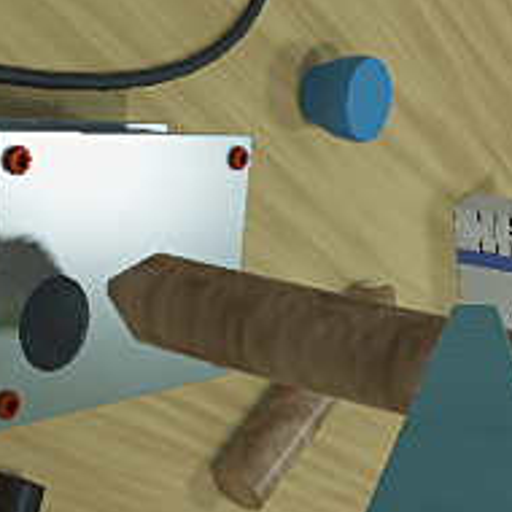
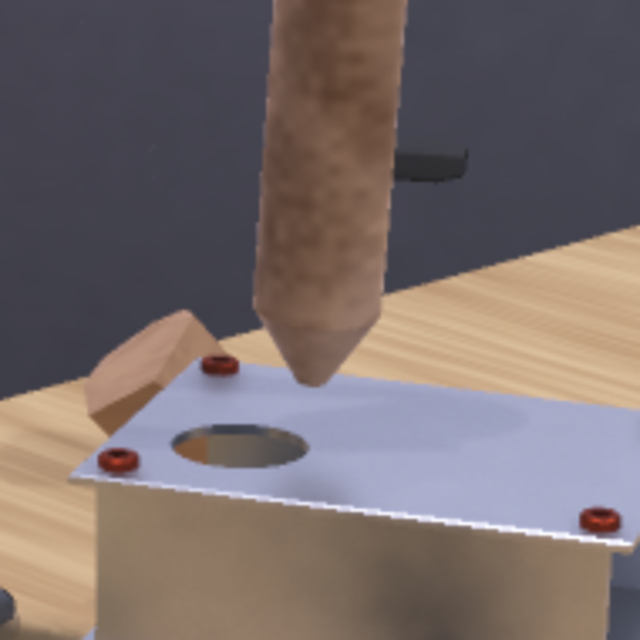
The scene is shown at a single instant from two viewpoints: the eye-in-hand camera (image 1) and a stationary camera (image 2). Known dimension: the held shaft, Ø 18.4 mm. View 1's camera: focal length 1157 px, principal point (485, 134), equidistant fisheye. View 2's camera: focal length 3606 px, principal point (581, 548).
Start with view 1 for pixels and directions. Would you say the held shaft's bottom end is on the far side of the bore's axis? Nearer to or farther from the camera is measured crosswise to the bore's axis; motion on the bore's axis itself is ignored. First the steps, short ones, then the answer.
View 1: tip at (113, 287), bore at (55, 323)
View 2: tip at (311, 381), bore at (240, 445)
Let g be the gap along the axis, d the offset away from view 1's camera, and s the offset downward in view 1
s ≈ -10.4 mm
In view 1 it looks 9.1 mm out along the axis: 0.71 g + 0.7 d + 0.02 s = 9.1
In view 2 it looks 9.5 mm out along the axis: 0.95 g - 0.18 d - 0.27 s = 9.5
Solving: g = 8.0 mm, d = 5.2 mm
Answer: Yes
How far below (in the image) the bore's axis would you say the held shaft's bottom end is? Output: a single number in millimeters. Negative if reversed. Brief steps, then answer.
Tip at (113, 287), bore at (55, 323)
Gap along the axis ≈ 8.1 mm
Pushed straight in, it lands at (85, 279)
Its miss has a component of 51.0 px up in the image
Scale that way ≈ 4.9 px/mm
Offset = 51.0 / 4.9 = 10.4 mm
Answer: -10.4
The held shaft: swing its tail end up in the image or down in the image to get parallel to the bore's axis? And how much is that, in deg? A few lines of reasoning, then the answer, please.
Tip at (113, 287)
50 mm back along its center line: (323, 341)
If it were straight, that would be at (317, 339)
The difference has a component of 0.9 px down in the image
At about 5.6 px/mm, that's 0.9 / 5.6 = 0.2 mm
Its tail end leans asin(0.2 / 50) = 0° that way
Answer: 0 deg
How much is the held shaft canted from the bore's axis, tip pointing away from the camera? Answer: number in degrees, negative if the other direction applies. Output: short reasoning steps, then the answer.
If it were straight, the held shaft would be seen about 48° from end-on
It's seen about 51° from end-on
Its tail end leans 51 - 48 = 3° away from the camera, so its tip points towards the camera
Answer: -3
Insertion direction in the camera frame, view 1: [-0.90, -0.11, 0.43]
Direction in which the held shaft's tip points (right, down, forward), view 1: [-0.91, -0.13, 0.39]
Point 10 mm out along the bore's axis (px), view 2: (241, 379)
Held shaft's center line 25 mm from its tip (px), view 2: (324, 215)
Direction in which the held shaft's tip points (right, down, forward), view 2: [-0.10, 0.93, 0.37]
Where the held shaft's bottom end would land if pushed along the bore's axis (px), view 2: (309, 434)
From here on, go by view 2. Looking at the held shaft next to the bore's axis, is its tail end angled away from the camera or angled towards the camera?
Towards
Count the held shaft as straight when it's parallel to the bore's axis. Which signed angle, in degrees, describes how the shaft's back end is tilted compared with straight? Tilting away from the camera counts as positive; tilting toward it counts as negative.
-2°
